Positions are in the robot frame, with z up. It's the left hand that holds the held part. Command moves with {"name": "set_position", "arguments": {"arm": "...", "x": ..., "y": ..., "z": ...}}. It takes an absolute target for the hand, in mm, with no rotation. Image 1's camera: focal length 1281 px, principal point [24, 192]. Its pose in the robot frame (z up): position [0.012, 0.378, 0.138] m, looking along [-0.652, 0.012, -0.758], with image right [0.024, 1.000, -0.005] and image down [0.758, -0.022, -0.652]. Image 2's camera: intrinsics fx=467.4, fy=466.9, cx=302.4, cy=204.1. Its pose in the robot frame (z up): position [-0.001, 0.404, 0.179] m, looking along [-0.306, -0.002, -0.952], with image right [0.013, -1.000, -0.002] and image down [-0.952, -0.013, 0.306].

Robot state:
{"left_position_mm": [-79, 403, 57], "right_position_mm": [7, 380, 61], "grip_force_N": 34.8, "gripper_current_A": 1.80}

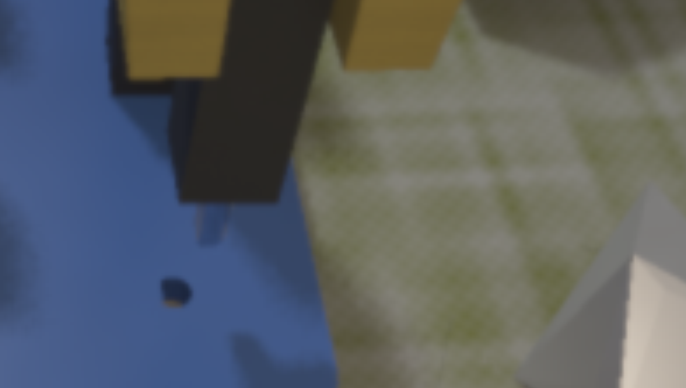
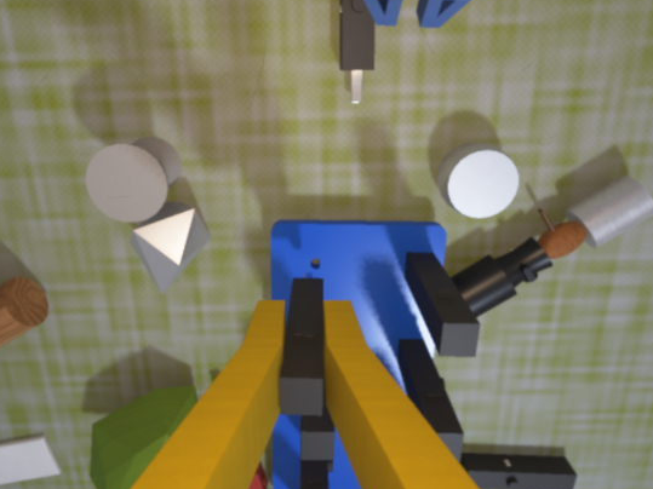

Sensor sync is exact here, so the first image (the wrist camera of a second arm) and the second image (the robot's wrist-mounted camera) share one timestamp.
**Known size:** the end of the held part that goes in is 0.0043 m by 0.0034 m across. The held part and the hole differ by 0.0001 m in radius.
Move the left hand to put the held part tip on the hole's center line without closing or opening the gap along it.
{"name": "set_position", "arguments": {"arm": "left", "x": -79, "y": 400, "z": 57}}
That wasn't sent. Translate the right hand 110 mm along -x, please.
{"name": "set_position", "arguments": {"arm": "right", "x": -103, "y": 380, "z": 61}}
